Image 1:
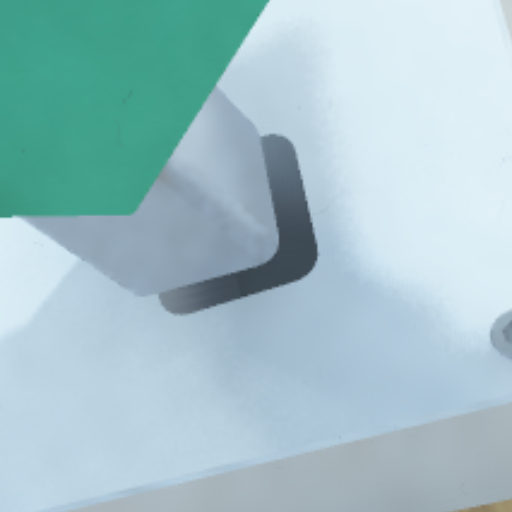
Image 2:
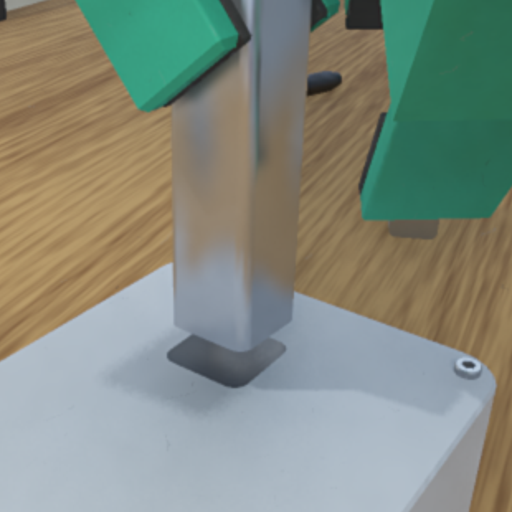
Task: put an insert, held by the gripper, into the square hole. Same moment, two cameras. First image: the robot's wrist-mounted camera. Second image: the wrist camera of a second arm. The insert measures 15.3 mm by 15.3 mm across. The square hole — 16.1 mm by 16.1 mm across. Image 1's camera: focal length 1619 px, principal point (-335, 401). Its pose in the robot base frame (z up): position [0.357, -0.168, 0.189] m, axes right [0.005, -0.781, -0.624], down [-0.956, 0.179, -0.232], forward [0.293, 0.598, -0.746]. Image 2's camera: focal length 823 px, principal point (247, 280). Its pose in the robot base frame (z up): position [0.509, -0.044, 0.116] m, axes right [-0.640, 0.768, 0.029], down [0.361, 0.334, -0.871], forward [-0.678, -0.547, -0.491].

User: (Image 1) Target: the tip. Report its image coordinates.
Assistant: (190, 208)

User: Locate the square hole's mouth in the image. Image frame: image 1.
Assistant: (225, 225)

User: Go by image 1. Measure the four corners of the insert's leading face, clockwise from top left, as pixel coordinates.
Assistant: (104, 161), (255, 112), (283, 258), (126, 301)

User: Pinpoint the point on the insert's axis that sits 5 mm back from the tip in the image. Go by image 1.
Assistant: (171, 192)

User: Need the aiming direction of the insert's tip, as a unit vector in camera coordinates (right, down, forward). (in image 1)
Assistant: [0.60, 0.20, 0.77]

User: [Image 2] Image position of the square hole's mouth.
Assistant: (226, 351)

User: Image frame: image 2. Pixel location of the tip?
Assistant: (233, 320)

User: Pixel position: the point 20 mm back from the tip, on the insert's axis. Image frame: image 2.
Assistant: (236, 206)

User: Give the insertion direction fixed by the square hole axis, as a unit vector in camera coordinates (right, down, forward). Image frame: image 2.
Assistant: [-0.03, 0.87, 0.49]

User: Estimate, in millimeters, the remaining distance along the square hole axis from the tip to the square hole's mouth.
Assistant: 6.7 mm

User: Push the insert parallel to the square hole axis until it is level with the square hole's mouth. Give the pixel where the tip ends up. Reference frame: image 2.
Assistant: (232, 353)

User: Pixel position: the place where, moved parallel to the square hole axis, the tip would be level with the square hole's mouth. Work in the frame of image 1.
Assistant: (215, 229)

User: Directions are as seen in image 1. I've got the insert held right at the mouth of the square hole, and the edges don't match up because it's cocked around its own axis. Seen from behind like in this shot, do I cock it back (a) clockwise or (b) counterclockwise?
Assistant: b

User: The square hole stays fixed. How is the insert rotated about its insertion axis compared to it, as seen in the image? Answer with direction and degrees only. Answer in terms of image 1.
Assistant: clockwise 2 degrees

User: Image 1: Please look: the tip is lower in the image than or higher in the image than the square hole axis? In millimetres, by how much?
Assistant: 0.2 mm lower

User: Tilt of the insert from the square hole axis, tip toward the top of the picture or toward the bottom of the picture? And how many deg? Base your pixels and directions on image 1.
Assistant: 2 deg up

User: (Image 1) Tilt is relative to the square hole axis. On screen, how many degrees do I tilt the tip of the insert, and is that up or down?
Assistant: 2°, down

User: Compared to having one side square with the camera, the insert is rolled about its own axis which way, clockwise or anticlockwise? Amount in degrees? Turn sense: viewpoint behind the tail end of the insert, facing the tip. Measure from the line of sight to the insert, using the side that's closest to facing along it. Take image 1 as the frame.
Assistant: 35 deg clockwise

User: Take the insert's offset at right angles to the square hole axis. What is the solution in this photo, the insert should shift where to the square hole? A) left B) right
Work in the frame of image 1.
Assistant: B

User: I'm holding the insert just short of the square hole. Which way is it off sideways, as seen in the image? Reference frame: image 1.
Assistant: Left.
